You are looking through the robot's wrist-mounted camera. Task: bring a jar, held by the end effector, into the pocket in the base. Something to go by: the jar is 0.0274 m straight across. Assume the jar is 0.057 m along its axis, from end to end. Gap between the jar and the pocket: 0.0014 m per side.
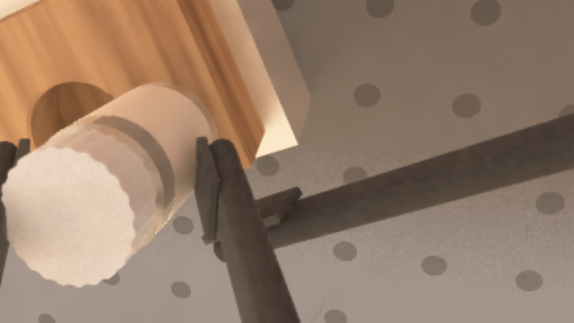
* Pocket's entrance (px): [80, 135]
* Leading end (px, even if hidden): [164, 136]
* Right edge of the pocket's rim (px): [133, 143]
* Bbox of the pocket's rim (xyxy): [29, 83, 133, 185]
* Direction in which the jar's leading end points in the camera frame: [0.37, -0.27, 0.89]
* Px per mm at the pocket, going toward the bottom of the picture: 3.4
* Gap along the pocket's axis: 0.0125 m
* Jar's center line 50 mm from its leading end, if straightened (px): [93, 243]
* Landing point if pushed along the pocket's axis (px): [177, 117]
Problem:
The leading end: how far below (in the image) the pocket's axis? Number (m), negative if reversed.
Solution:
-0.0090
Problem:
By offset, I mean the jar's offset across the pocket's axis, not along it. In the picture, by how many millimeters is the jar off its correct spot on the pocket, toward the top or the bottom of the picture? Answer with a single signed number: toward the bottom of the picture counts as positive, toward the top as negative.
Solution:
-9.0 mm
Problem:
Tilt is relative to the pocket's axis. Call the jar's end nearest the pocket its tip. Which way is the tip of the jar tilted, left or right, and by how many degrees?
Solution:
Right, 3.0 degrees
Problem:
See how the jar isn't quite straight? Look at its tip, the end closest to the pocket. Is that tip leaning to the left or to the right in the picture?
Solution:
Right
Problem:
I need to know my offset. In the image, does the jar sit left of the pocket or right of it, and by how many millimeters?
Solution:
Right of it, 26.7 mm
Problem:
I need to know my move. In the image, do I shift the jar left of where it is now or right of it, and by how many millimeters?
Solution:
Left of it, 26.7 mm
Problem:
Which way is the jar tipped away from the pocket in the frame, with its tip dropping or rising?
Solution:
dropping
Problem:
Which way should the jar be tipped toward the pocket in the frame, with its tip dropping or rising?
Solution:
rising
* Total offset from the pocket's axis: 0.0282 m
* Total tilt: 8.8°
